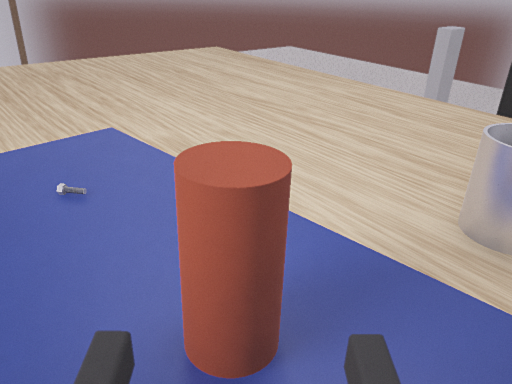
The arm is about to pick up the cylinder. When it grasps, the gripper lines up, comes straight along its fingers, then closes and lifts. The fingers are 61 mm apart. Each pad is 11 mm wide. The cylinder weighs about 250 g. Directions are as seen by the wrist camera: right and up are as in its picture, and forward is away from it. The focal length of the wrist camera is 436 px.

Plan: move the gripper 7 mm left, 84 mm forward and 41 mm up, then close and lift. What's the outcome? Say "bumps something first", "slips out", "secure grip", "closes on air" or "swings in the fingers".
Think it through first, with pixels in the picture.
Open fingertips: [168, 199] and [296, 202]
Their height above the table: 97 mm
Way in: clear.
The fingers overlap it by 21 mm from their tips.
Width at the pads: 53 mm
Once gripped, the pads press on it about 15° from head-on.
Weight: about 250 g
Center of mass: [232, 260]
The pads can hold that.
Answer: secure grip

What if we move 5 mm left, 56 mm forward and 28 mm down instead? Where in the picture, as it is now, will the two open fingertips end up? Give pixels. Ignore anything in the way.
[159, 367] and [306, 369]

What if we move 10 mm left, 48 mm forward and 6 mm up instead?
[142, 289] and [295, 292]
